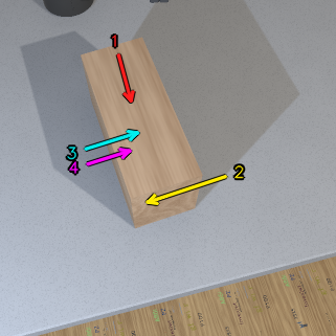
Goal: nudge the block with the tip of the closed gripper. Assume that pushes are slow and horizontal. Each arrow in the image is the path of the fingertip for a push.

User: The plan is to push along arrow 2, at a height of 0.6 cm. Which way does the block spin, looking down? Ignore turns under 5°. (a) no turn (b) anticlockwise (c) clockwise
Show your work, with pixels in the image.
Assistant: The push goes from [225, 176] to [148, 202].
In the image, it goes mostly left.
The center of mass is at [138, 133]. Projected to the push's height, it's at [139, 149].
The push's line passes below the center of mass.
Pushing left, below the center of mass, turns it clockwise.
Answer: c
